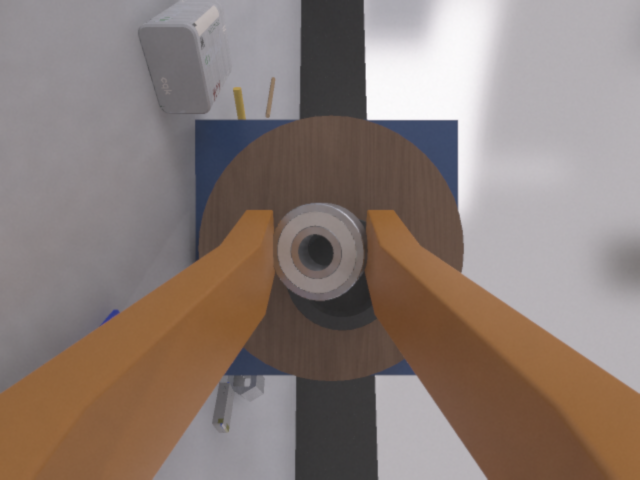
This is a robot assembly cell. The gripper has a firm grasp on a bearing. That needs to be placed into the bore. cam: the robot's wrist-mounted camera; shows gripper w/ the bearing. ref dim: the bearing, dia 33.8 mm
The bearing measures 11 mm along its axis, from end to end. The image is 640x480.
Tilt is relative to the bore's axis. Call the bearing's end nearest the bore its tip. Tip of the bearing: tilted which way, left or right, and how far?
16° to the right
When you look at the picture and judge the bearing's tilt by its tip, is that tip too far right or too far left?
The tip is too far right.
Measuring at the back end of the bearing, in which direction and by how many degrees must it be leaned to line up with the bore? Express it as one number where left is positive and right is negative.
-16°
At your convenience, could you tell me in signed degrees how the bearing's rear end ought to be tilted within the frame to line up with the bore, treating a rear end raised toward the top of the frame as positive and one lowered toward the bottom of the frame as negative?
+6°
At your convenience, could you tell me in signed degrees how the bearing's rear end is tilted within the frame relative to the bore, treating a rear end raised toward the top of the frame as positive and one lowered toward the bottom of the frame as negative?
-6°
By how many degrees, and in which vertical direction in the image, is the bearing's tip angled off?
6° up
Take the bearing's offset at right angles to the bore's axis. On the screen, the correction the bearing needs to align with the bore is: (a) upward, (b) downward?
(b) downward
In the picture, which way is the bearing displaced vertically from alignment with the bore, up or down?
Up
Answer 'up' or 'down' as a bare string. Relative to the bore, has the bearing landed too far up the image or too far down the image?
up
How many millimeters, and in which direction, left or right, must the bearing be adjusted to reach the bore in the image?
7.1 mm, right
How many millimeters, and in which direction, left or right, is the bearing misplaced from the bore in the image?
7.1 mm, left
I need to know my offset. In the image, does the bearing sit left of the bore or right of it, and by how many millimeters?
Left of it, 7.1 mm
